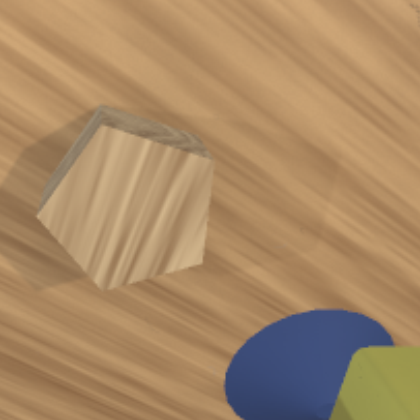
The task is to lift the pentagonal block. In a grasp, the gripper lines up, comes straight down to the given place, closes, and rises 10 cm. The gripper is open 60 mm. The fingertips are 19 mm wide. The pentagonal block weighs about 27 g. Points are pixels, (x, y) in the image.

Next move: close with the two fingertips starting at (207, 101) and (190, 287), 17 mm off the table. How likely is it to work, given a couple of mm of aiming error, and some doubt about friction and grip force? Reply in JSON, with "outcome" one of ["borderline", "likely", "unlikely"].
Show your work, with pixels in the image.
Way in: clear.
The fingers overlap it by 8 mm from their tips.
Width at the pads: 37 mm
Once gripped, the pads press on it about 20° from head-on.
Weight: about 27 g
Center of mass: (128, 199), 18 mm horizontally from the middle of where it's gripped
The pads can hold that.
Answer: {"outcome": "likely"}
